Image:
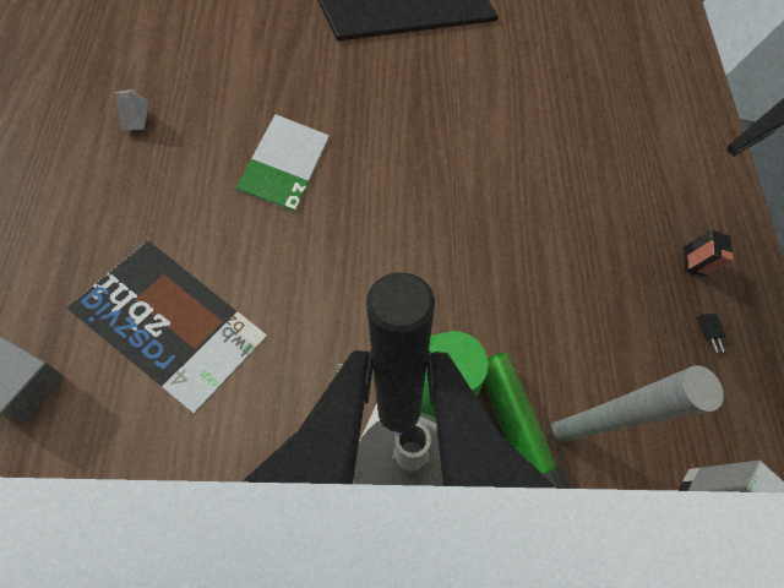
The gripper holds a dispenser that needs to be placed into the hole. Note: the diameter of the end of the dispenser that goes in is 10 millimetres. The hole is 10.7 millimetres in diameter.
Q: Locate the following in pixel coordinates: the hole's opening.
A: (412, 438)

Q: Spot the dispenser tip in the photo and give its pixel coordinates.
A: (398, 433)

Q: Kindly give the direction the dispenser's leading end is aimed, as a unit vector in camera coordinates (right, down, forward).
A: [0.01, 0.49, 0.87]

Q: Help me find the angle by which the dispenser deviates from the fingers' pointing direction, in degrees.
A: 46 degrees

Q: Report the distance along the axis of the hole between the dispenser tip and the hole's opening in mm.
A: Can't tell exactly from nearly end-on: probably 5 to 28 mm. A look from the side would help.

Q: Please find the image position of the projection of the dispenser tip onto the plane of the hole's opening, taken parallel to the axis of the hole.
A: (398, 444)

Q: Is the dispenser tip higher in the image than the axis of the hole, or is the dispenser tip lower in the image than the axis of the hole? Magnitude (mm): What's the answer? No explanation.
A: Lower, 2.1 mm

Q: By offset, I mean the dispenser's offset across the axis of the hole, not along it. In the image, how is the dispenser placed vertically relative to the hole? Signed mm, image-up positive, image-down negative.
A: -2.1 mm

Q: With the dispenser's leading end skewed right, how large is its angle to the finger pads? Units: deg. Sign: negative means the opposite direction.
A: 0
